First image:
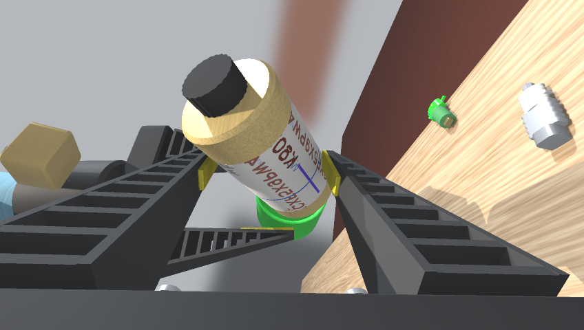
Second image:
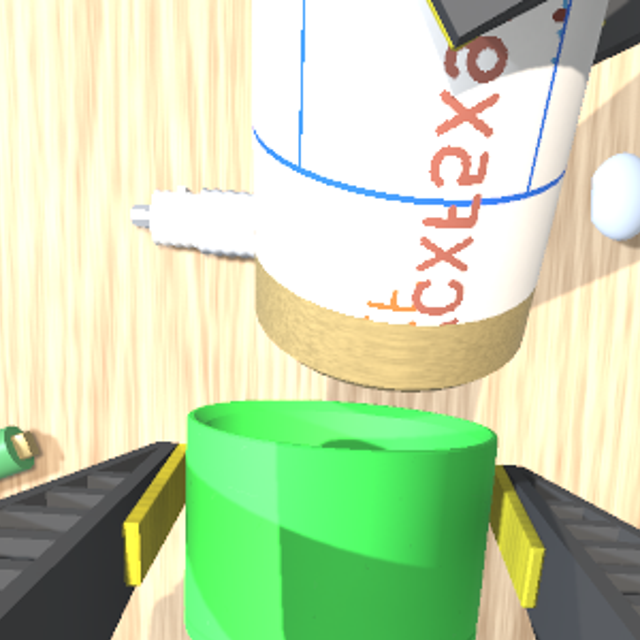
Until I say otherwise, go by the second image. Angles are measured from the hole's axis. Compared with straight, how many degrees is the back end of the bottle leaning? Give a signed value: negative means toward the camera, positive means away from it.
-28.6°
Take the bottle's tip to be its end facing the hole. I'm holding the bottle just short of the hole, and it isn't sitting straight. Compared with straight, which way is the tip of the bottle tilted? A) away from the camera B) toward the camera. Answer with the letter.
A
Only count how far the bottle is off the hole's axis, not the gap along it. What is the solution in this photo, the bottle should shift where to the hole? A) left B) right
A
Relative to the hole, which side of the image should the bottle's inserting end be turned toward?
Right
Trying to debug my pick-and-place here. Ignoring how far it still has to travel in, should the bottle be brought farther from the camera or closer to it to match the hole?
Closer
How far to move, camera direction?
4.4 mm toward the camera.
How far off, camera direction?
4.4 mm too far from the camera.
